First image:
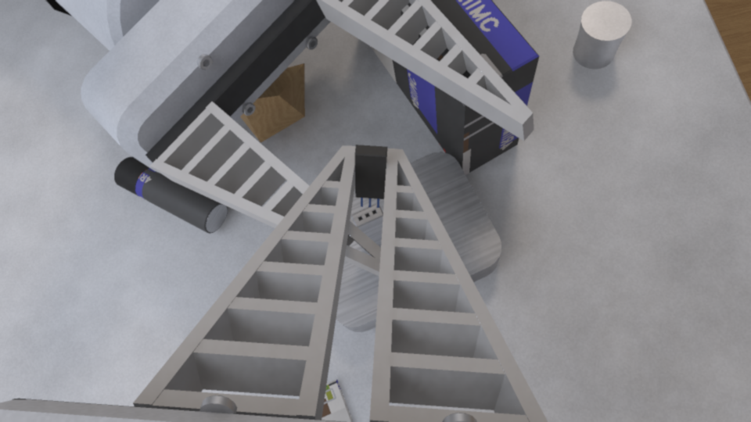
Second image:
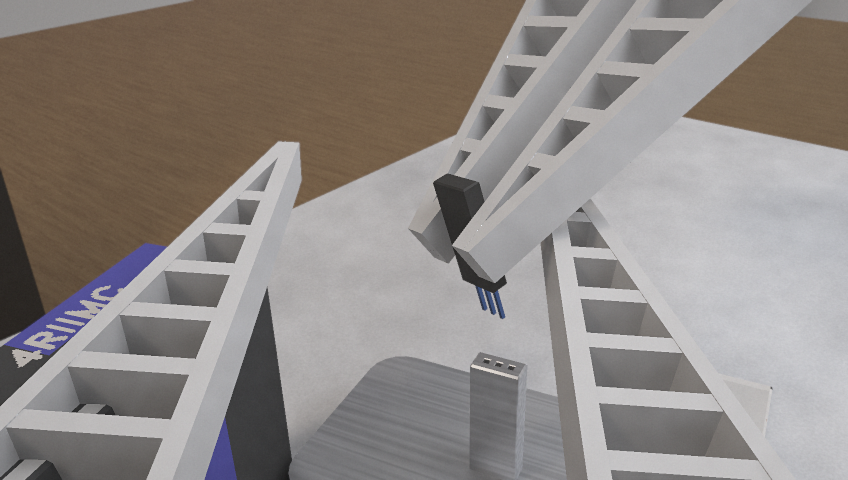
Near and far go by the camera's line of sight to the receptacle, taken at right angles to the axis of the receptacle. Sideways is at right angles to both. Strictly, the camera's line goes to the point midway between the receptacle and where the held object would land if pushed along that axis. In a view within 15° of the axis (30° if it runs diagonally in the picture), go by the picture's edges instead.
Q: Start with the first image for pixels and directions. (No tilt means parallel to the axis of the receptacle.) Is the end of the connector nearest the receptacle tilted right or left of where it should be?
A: left
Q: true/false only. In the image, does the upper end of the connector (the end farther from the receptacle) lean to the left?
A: false
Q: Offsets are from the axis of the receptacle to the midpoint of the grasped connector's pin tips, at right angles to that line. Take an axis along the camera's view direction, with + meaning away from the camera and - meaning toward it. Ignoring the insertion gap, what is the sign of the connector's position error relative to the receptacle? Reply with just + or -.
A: -
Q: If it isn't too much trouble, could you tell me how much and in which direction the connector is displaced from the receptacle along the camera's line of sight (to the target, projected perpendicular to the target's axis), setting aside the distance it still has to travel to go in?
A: 1.6 mm toward the camera
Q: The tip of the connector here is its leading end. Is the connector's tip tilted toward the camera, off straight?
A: Yes.
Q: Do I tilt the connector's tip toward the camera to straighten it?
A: No.
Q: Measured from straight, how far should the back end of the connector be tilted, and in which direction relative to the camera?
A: 8°, toward the camera
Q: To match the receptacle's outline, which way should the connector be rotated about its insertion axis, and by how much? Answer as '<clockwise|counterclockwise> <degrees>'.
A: counterclockwise 26
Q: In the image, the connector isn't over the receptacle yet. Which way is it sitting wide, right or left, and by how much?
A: Right, 1.9 mm
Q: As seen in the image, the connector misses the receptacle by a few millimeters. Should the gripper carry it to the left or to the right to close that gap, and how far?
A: To the left, 1.9 mm
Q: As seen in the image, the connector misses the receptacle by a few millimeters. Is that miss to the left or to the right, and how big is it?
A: To the right, 1.9 mm
